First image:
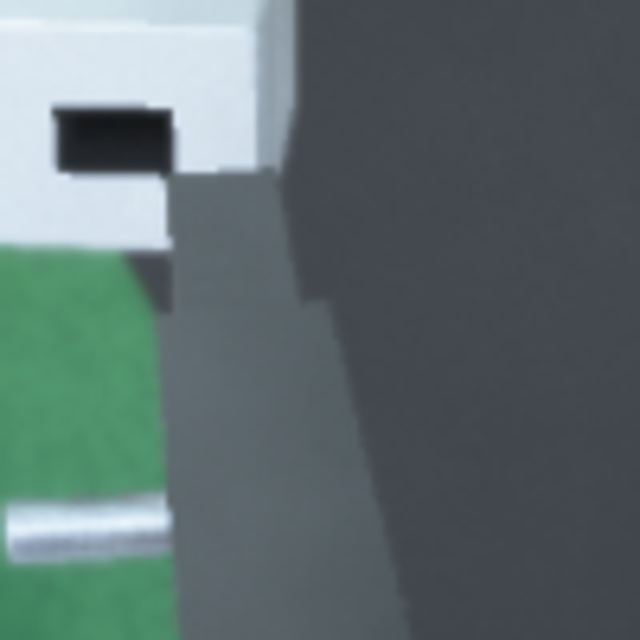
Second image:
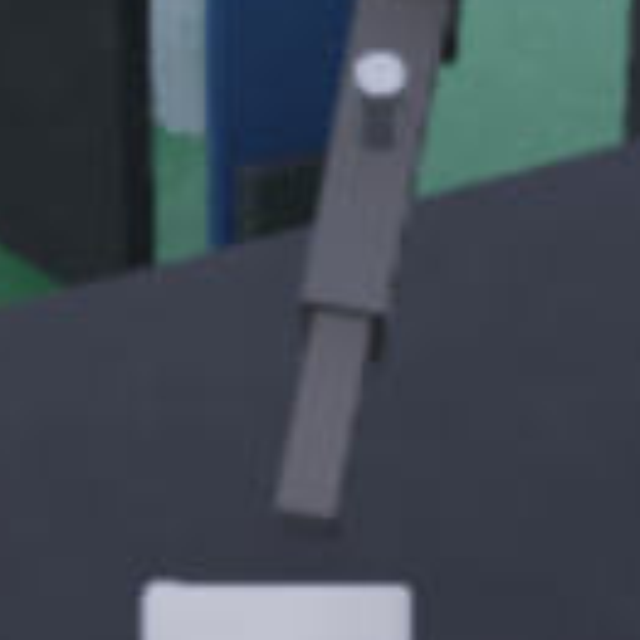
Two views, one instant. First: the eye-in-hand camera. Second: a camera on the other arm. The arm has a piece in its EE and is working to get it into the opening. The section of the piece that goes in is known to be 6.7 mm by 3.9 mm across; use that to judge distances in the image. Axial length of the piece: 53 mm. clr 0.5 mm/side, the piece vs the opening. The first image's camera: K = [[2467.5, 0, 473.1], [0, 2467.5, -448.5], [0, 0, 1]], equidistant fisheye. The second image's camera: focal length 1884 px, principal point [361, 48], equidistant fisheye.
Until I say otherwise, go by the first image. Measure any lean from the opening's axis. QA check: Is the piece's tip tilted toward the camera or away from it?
The tip is tilted 6° toward the camera.
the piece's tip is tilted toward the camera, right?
yes
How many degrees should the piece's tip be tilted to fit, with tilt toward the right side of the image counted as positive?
13°
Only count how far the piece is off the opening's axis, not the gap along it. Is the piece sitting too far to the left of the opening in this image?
No
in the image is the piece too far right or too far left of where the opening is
too far right
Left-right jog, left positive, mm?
7 mm
